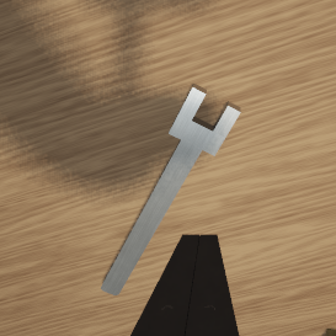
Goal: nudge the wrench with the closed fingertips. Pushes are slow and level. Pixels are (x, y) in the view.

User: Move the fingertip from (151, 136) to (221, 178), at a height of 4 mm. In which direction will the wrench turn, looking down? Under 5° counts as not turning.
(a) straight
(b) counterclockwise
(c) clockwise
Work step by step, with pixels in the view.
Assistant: In the view, it goes mostly right.
The center of mass is at (162, 196).
The push's line passes above the center of mass.
Pushing right, above the center of mass, turns it clockwise.
Answer: c
